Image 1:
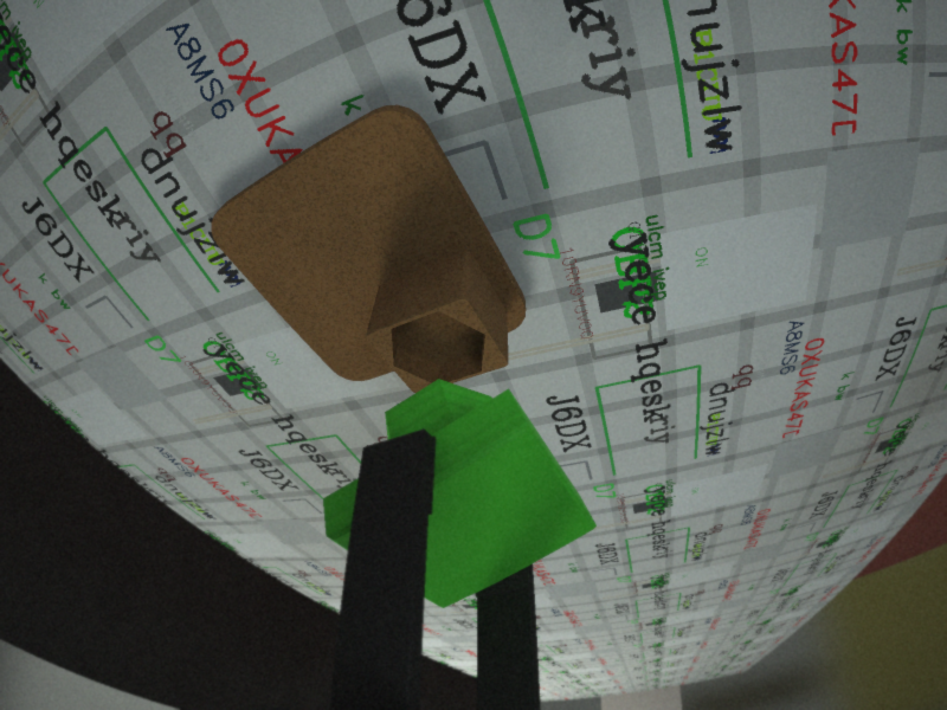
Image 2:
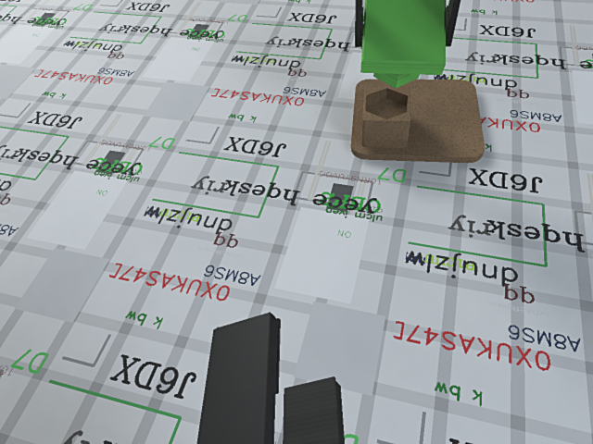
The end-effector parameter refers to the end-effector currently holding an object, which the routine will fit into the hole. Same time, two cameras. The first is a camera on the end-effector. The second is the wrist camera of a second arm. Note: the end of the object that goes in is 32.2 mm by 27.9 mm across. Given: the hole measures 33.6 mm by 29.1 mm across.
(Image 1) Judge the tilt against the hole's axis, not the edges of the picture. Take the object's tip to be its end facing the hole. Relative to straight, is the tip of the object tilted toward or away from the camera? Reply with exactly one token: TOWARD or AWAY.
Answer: AWAY

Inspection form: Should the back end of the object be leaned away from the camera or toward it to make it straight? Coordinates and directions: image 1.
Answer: The back end should be leaned 13.4° away from the camera.

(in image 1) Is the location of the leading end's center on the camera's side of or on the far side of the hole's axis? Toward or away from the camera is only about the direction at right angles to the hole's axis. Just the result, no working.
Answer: Camera's side

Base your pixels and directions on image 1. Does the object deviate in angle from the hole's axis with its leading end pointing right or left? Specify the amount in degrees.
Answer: Left, 15.6°

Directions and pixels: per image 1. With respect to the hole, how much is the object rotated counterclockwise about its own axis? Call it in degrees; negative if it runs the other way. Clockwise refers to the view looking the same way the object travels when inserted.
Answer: 0.4

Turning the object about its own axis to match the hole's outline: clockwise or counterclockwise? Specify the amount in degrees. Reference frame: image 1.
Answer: Clockwise, 0.4°
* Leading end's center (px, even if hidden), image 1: (438, 424)
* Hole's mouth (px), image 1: (437, 350)
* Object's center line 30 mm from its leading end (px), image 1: (467, 510)
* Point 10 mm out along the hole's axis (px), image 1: (435, 374)
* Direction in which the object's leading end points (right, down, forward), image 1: [-0.27, -0.54, 0.80]
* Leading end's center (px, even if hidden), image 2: (396, 67)
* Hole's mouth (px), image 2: (386, 103)
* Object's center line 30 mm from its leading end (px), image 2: (402, 36)
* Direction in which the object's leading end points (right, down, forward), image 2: [0.08, 0.27, 0.96]
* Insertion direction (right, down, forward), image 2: [0.08, 0.59, 0.80]
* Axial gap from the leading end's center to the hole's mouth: 33.1 mm
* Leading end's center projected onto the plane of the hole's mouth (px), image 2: (391, 108)
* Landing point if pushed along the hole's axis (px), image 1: (446, 338)

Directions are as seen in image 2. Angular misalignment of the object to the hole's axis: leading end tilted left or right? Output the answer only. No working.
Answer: Left

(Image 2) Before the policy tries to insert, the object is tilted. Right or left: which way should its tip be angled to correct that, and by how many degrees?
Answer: Right, 3.4 degrees
